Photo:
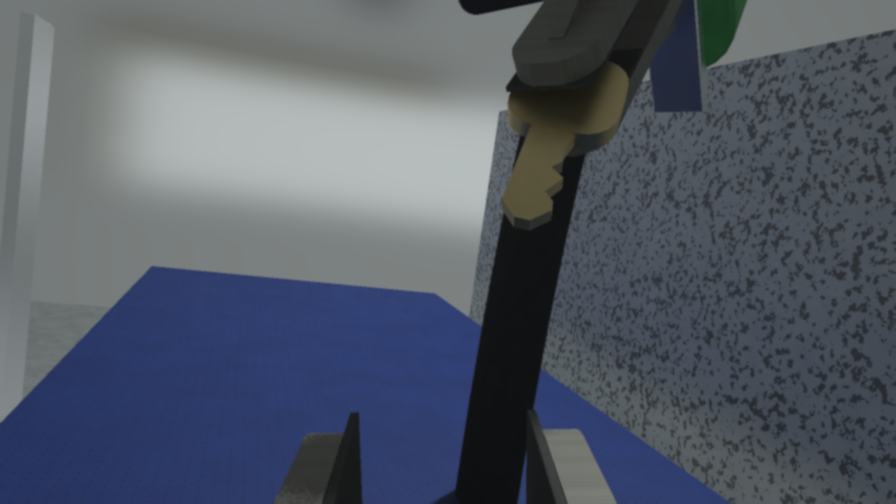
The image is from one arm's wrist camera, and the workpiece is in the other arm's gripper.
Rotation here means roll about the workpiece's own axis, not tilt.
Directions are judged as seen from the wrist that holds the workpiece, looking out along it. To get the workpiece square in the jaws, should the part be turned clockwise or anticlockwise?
clockwise

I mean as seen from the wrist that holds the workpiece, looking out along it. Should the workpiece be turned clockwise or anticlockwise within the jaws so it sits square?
clockwise

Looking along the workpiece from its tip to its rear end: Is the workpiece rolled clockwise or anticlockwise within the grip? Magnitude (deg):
18° clockwise

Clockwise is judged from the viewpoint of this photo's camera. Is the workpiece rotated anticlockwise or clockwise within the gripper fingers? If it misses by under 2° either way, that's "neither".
clockwise
